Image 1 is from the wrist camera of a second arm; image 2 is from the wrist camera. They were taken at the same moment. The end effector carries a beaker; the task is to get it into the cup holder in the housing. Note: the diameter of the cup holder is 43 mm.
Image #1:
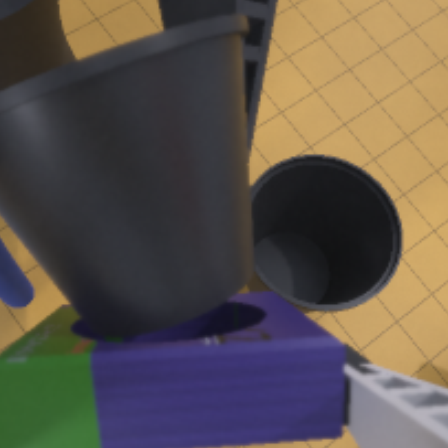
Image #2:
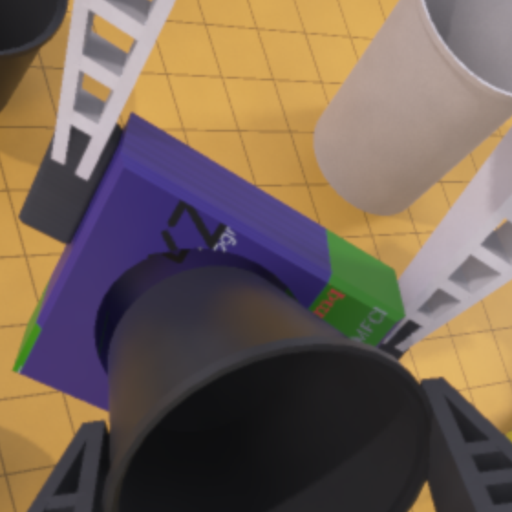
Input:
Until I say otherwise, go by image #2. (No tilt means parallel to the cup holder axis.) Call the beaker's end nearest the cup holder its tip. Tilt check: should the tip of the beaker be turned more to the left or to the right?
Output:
right
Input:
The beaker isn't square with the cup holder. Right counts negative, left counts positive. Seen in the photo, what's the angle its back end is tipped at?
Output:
-19.0°
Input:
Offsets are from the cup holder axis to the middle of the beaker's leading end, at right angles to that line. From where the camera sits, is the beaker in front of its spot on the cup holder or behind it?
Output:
in front
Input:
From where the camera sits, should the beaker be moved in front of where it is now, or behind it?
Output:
behind
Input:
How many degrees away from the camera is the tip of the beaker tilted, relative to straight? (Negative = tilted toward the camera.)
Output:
3.7°
